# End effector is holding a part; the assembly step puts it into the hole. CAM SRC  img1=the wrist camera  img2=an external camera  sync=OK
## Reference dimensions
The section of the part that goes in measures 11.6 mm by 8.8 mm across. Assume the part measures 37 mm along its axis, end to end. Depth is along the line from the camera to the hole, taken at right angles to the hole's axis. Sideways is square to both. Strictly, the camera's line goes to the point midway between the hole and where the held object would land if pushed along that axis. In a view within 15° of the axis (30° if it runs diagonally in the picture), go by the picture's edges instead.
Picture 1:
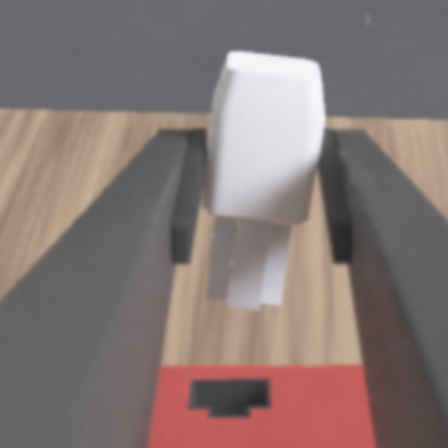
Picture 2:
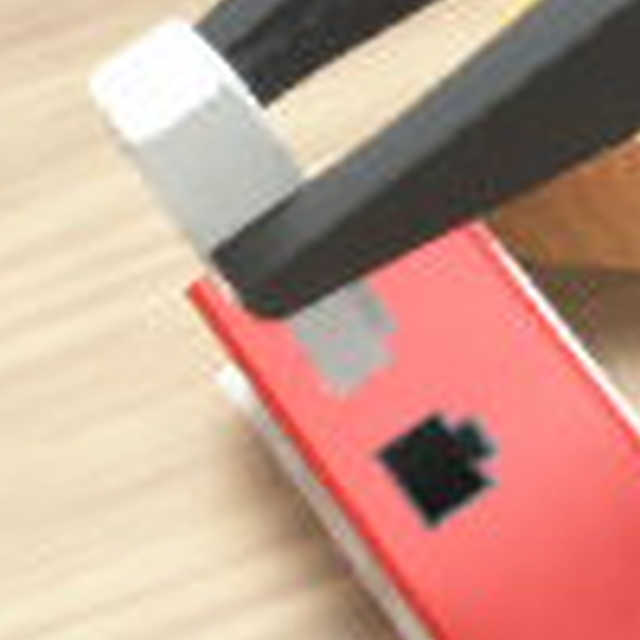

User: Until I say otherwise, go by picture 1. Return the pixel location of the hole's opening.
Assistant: (230, 393)

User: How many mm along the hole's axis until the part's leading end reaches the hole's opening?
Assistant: 18 mm

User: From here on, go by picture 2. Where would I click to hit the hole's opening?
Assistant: (433, 469)

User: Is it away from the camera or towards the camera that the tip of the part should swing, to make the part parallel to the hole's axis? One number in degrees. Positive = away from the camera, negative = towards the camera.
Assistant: +7

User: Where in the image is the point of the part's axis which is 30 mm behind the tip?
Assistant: (193, 134)

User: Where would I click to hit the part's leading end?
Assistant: (342, 350)

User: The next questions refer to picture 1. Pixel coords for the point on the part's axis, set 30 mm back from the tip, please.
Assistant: (267, 112)

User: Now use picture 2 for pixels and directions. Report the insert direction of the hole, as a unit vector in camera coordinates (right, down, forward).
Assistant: [0.31, 0.58, 0.75]

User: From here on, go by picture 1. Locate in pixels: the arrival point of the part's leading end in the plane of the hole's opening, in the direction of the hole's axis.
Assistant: (244, 390)

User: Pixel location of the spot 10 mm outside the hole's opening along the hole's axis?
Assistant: (229, 340)

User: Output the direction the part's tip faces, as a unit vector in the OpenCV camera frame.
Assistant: [-0.12, 0.94, 0.33]

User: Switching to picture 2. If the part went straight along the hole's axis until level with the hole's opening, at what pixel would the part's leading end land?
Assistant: (415, 460)

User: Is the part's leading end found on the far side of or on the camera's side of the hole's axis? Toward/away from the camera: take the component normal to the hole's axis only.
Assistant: far side

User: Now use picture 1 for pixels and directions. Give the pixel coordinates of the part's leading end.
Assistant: (243, 292)

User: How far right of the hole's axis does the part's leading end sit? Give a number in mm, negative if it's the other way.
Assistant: +2

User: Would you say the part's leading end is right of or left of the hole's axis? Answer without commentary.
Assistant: right
